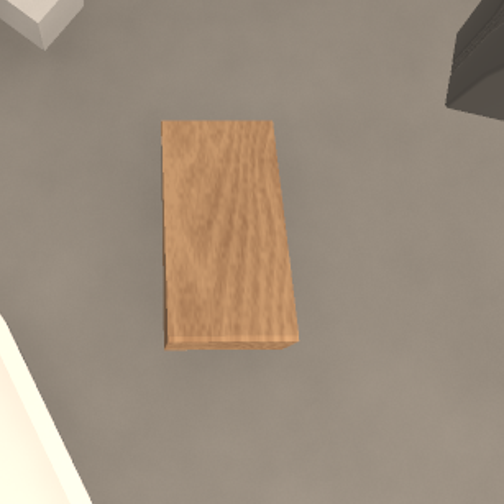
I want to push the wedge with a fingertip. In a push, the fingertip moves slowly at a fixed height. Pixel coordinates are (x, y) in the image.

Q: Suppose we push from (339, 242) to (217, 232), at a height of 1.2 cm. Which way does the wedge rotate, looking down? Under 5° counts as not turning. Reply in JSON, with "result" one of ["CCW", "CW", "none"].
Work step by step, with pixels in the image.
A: In the image, it goes mostly left.
The center of mass is at (223, 259).
The push's line passes above the center of mass.
Pushing left, above the center of mass, turns it counterclockwise.
Answer: {"result": "CCW"}
